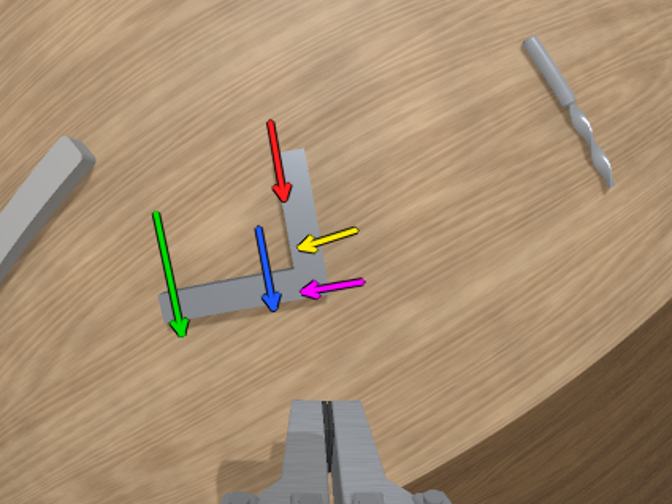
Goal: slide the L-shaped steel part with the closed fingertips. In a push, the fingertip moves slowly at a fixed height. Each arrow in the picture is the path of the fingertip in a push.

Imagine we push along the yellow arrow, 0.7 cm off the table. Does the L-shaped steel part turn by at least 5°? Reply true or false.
false
